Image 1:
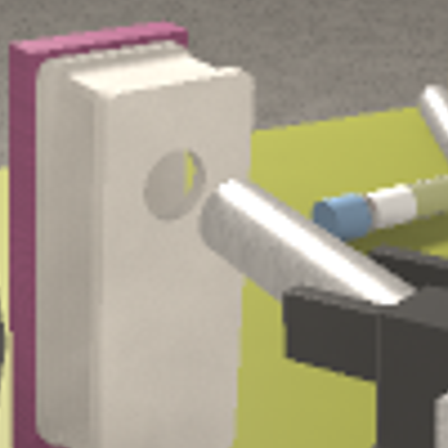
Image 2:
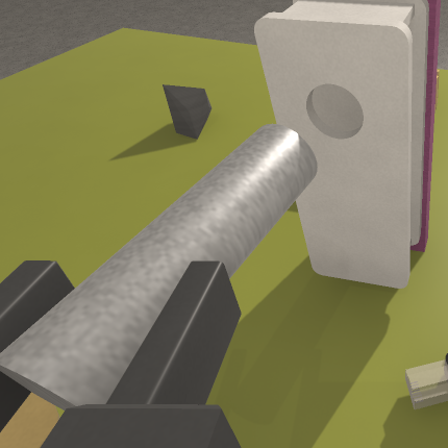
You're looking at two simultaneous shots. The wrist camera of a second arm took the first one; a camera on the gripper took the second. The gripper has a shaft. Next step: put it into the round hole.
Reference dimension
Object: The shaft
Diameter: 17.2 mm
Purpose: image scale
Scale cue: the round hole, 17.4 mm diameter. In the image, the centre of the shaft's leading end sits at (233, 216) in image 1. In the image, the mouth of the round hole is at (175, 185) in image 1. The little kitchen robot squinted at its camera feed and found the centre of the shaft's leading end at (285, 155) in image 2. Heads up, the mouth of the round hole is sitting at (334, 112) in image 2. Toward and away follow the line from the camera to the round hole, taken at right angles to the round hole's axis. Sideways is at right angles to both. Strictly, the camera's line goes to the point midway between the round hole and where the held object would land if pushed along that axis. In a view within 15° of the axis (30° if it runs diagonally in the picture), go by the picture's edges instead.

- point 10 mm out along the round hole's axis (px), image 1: (200, 199)
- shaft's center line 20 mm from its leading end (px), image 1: (282, 251)
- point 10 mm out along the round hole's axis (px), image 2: (322, 130)
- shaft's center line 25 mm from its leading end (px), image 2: (220, 222)
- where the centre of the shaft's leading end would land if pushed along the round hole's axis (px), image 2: (323, 104)
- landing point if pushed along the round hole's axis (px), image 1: (164, 179)
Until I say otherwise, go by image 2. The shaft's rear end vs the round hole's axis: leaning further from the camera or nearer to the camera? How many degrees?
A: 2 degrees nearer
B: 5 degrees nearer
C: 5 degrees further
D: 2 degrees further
C
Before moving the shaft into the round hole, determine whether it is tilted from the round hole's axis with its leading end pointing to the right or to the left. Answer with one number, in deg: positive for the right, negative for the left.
6
